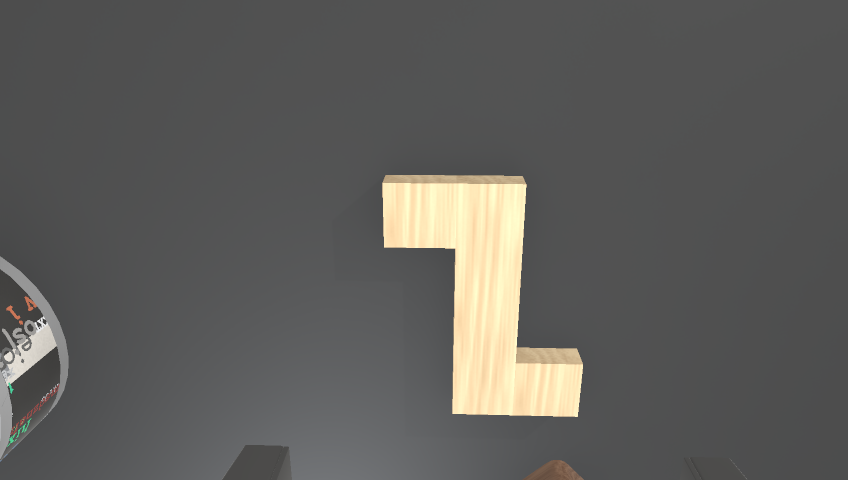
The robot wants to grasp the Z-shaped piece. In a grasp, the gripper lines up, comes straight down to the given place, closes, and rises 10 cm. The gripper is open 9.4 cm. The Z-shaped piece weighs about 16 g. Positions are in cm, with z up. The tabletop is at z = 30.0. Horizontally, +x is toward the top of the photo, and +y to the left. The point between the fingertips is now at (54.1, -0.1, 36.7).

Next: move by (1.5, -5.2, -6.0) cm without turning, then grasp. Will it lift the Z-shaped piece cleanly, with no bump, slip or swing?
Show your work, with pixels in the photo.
Open fingertips: (489, 306) and (780, 312)
Their height above the table: 0.7 cm
Way in: a finger hits the Z-shaped piece at (487, 294).
Answer: No

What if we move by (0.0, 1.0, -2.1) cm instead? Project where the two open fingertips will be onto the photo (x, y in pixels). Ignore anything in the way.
(272, 414) and (613, 422)

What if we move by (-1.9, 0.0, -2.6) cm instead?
(317, 456) and (637, 465)

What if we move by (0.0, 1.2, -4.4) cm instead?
(288, 368) and (588, 374)

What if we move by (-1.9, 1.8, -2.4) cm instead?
(255, 459) and (575, 468)
